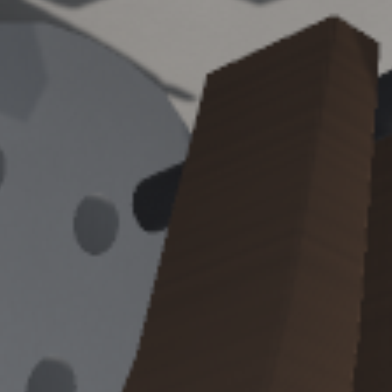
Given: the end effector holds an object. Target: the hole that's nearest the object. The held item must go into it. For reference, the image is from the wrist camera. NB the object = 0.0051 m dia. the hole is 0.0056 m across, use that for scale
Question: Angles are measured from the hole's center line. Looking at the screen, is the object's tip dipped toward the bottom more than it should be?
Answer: Yes

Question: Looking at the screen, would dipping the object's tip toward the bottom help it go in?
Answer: No

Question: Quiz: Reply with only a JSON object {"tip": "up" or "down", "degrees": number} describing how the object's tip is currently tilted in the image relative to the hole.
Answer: {"tip": "down", "degrees": 4}
